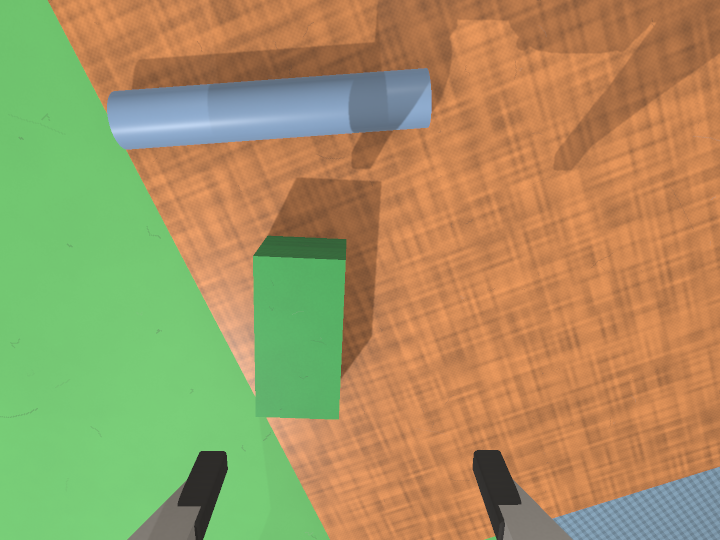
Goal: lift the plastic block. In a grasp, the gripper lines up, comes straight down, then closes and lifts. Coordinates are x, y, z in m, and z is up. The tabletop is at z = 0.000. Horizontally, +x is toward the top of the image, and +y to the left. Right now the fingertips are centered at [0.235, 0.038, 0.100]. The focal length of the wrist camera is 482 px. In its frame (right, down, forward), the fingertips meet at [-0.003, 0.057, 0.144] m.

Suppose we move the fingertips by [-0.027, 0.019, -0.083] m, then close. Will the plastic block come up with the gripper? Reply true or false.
true

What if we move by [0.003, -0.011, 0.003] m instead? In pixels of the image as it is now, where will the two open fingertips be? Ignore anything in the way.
[262, 456] and [512, 455]
